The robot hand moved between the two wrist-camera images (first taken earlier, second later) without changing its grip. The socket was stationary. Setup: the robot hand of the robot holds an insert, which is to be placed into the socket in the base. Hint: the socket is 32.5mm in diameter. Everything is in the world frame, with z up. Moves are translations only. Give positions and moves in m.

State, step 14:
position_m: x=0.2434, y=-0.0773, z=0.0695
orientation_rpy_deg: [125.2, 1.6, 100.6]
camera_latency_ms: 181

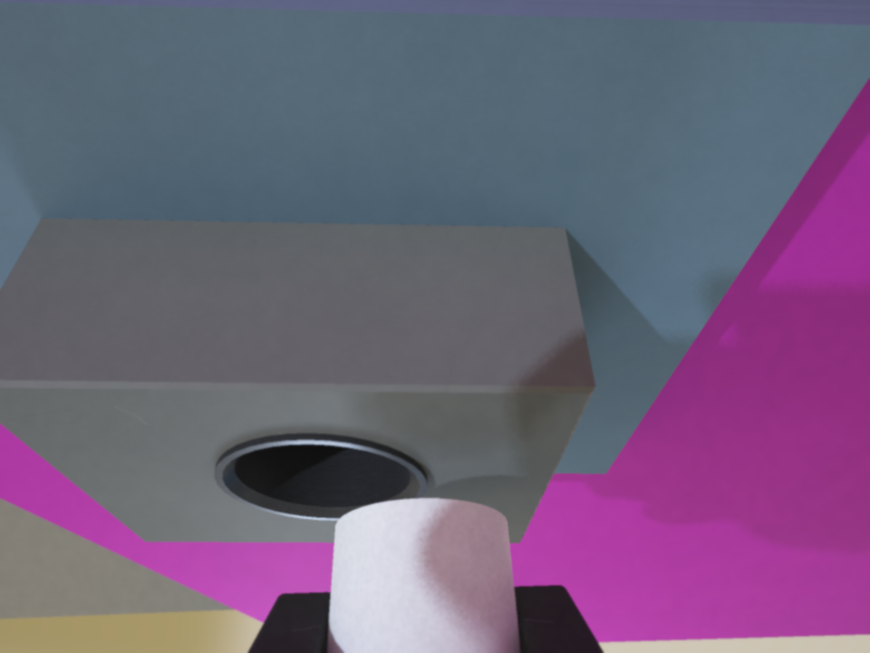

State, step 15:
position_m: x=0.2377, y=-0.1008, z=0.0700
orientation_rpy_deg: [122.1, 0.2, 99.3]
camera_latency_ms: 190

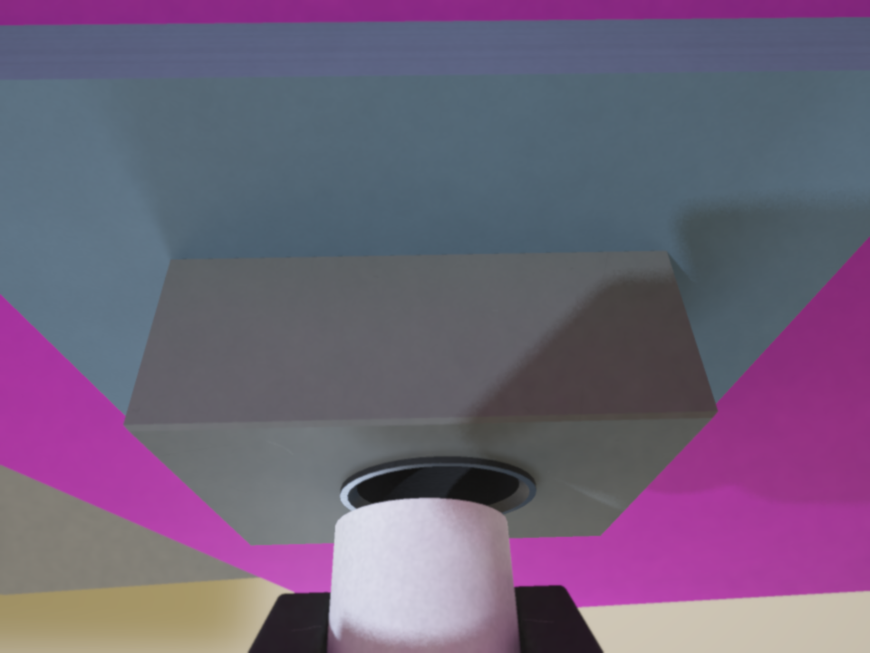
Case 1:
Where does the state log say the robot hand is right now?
x=0.2377, y=-0.1008, z=0.0700
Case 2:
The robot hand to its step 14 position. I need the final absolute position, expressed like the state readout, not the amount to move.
x=0.2434, y=-0.0773, z=0.0695
